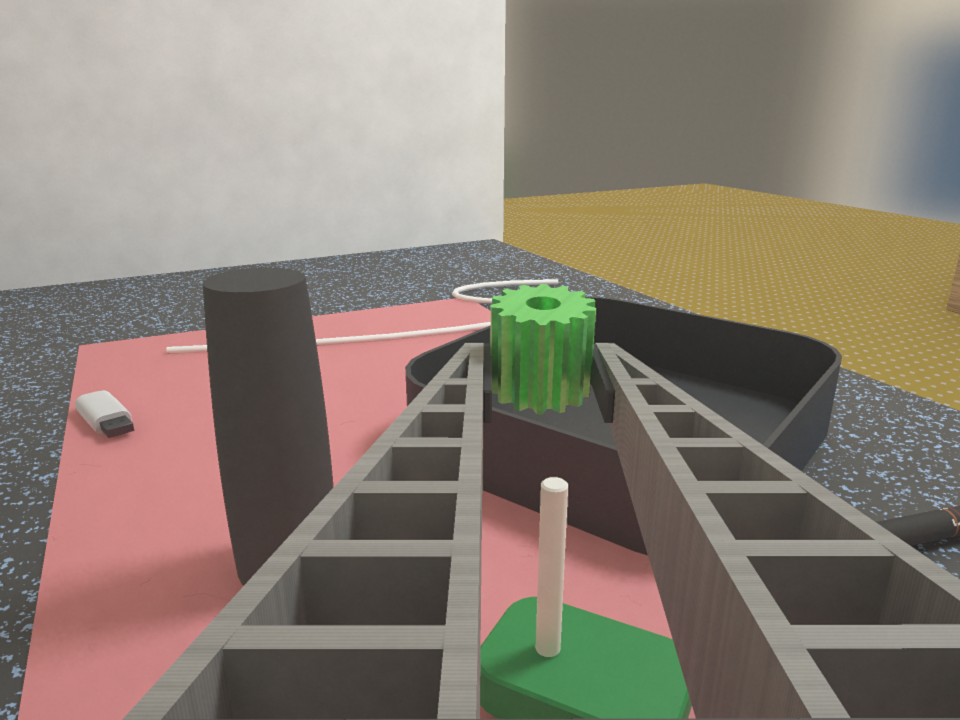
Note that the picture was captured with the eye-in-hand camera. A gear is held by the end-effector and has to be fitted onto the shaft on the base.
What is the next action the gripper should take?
Tilt the gear's rear end 6° to the far side, pivoting on its bottom. Move the gear 4.3 mm right and 5.6 mm to the far side. Then push it straight on.
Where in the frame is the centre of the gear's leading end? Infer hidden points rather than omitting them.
[540, 388]
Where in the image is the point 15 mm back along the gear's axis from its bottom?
[542, 329]
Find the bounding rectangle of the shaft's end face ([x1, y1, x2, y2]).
[543, 477, 565, 488]
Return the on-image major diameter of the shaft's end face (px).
23
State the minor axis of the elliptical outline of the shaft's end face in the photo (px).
12
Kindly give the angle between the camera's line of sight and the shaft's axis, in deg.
60
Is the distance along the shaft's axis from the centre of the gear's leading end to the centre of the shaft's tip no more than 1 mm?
No
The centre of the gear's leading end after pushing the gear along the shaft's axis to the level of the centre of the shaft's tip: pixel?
[537, 493]
